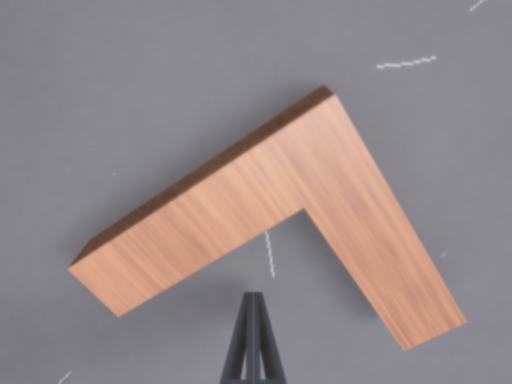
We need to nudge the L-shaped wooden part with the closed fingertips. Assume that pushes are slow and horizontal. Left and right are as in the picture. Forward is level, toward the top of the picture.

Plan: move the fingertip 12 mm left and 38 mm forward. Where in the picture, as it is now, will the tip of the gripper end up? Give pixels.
[204, 194]

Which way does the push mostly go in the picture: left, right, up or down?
up

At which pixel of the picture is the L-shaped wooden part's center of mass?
[287, 227]

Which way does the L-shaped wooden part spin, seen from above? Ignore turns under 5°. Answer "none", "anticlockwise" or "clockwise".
clockwise

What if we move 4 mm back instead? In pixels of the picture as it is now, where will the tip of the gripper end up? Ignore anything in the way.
[253, 322]

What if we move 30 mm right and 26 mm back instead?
[346, 373]

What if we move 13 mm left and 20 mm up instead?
[199, 367]
